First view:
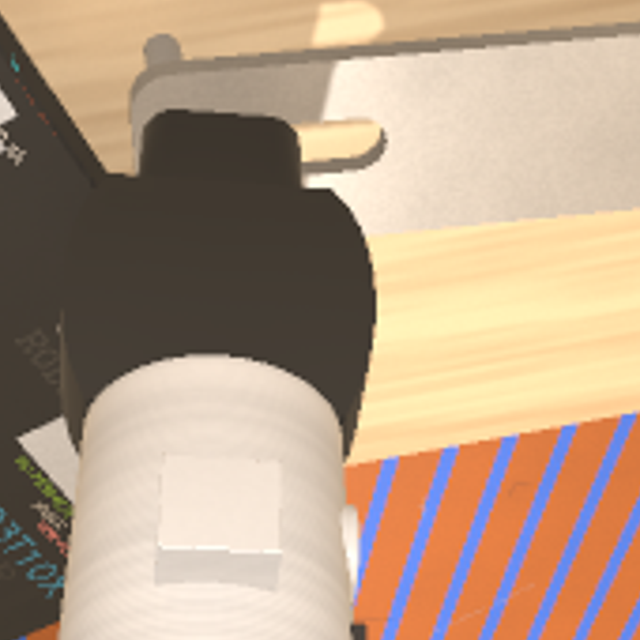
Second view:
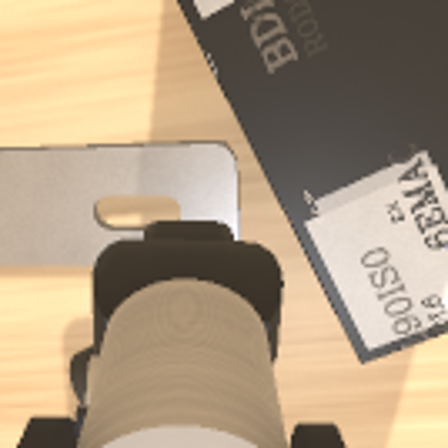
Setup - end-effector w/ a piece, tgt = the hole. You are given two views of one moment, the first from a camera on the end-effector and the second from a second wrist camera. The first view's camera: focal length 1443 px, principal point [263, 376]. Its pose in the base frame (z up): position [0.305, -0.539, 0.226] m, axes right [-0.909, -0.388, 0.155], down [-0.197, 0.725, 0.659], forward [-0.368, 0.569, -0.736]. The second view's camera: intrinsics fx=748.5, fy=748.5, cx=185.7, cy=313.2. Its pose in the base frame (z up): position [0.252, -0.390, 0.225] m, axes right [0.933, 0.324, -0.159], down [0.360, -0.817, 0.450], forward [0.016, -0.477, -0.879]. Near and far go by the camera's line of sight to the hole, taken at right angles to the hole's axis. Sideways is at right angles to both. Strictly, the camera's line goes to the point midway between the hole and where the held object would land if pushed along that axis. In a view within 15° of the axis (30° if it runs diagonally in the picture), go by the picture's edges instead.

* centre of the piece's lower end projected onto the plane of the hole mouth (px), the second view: [190, 232]
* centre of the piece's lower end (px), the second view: [188, 236]
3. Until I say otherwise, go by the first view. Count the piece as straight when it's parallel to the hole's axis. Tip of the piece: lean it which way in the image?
Left
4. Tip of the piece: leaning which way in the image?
Right
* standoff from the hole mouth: 3 mm
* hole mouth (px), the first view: [310, 149]
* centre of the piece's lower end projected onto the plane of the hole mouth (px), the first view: [218, 126]
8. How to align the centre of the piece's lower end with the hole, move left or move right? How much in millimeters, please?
right, 11 mm
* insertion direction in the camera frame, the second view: [0.16, -0.45, 0.88]
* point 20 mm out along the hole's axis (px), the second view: [115, 245]
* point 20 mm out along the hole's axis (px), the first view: [340, 239]
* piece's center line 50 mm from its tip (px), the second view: [186, 338]
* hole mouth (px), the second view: [136, 212]
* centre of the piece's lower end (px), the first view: [221, 137]
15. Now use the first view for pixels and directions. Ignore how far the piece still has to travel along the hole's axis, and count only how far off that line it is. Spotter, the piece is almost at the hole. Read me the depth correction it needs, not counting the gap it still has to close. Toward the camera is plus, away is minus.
-7 mm
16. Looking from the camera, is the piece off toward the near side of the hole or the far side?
Near side
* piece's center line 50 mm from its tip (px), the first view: [213, 418]
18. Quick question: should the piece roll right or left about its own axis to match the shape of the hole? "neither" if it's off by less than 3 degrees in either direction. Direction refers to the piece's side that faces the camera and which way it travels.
left
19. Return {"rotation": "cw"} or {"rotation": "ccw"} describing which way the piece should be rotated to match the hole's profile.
{"rotation": "ccw"}
